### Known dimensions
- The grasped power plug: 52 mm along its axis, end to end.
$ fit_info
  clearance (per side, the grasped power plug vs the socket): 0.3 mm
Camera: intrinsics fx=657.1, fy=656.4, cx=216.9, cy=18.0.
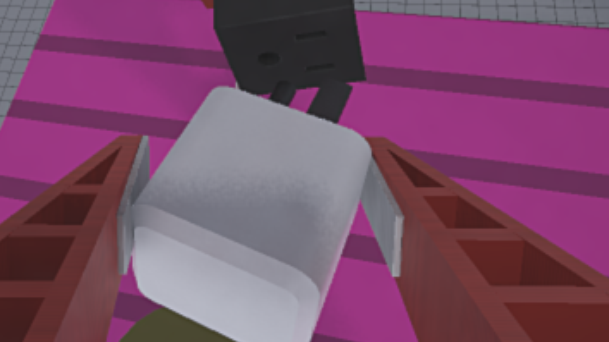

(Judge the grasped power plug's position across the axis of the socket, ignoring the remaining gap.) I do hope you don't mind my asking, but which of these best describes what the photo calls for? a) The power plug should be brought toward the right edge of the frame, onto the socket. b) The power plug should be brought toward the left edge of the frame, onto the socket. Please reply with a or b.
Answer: b
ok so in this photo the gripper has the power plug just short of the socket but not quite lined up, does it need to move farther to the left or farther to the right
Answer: farther to the left
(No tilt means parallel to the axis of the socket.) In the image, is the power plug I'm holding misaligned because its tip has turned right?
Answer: Yes
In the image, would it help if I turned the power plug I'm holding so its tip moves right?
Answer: No
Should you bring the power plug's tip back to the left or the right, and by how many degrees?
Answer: The left, 22°
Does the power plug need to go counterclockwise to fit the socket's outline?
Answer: Yes
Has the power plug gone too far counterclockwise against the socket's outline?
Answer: No
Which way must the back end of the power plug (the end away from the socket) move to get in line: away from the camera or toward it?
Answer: Away from the camera
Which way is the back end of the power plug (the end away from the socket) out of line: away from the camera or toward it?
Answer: Toward it
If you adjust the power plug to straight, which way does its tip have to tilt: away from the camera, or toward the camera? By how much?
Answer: Toward the camera, 16 degrees
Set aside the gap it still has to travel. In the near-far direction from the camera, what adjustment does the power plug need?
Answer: Move it farther from the camera.
